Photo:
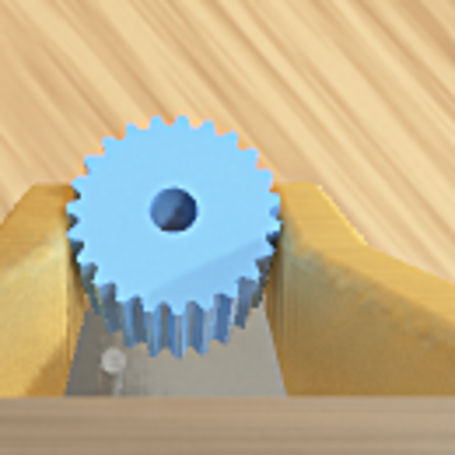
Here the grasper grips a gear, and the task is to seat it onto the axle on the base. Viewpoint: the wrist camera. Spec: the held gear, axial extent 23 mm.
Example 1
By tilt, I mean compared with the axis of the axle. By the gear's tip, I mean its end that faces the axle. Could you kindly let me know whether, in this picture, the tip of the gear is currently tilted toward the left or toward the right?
The tip is tilted toward the right.
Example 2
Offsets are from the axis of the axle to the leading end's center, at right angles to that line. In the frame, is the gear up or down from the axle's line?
It's down from the line in the frame.
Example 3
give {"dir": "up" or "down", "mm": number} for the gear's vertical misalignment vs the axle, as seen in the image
{"dir": "down", "mm": 2.4}
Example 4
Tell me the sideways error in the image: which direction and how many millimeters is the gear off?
Right, 6.3 mm
